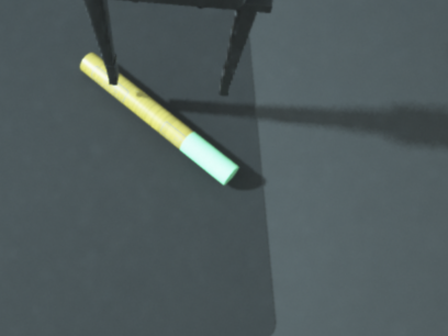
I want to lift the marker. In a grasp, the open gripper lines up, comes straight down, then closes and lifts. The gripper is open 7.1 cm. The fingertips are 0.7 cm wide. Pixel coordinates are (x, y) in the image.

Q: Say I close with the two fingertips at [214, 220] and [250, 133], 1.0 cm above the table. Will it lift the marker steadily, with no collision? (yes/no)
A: no
